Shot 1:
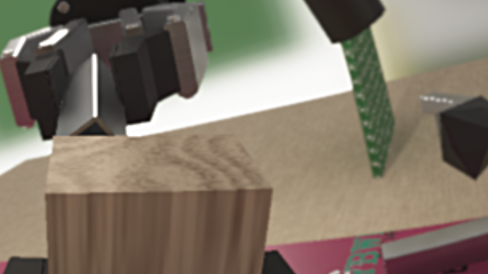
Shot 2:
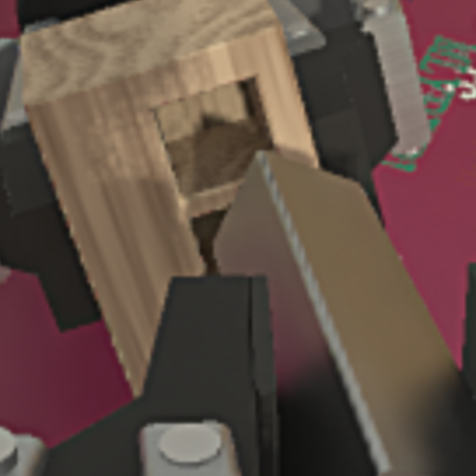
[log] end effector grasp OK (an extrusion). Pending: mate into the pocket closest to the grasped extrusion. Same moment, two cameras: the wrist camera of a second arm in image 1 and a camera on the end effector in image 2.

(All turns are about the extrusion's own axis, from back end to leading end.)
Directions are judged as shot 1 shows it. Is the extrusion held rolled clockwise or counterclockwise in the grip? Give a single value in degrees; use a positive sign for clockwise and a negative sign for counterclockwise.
-26
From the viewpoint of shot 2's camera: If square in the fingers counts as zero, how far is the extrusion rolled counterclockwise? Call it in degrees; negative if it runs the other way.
-26
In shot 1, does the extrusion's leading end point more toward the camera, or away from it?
Toward
